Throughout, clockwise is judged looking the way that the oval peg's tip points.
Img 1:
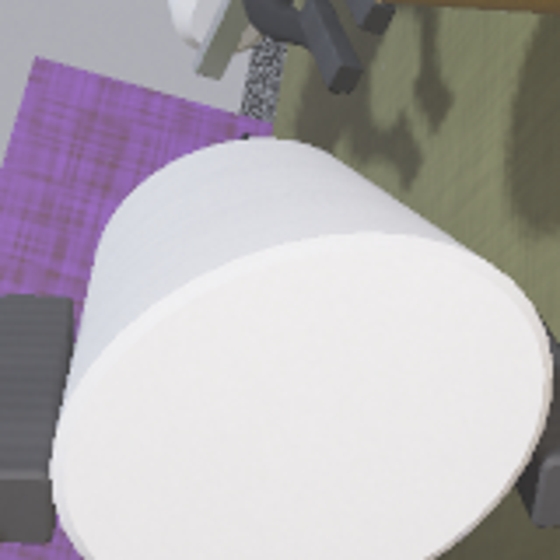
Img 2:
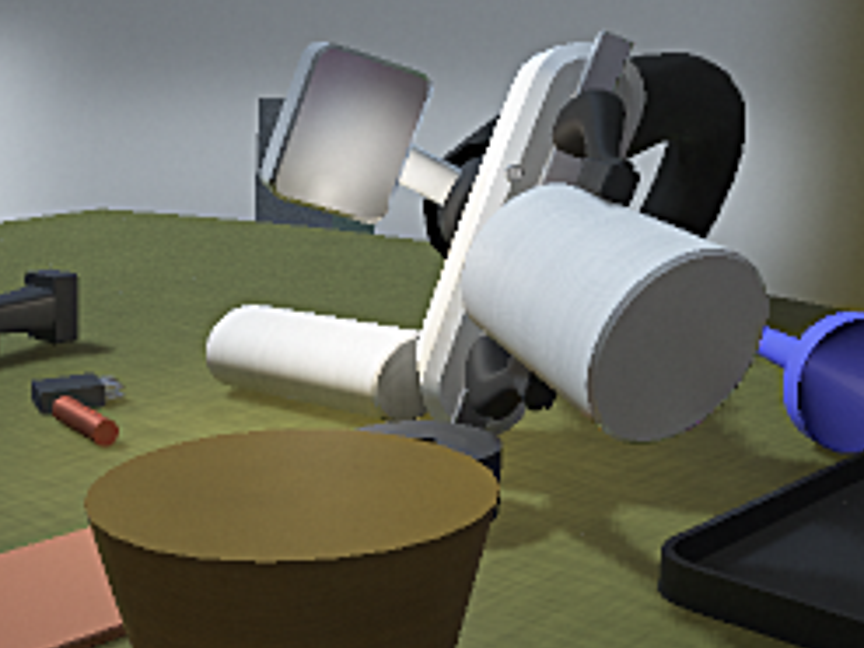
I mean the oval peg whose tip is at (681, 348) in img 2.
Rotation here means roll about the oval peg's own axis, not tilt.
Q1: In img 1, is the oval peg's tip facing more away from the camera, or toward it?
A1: Away
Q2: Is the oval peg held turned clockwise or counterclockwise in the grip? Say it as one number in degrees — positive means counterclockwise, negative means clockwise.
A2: +22
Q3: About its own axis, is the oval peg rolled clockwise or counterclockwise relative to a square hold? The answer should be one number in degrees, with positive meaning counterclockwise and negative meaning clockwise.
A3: +22
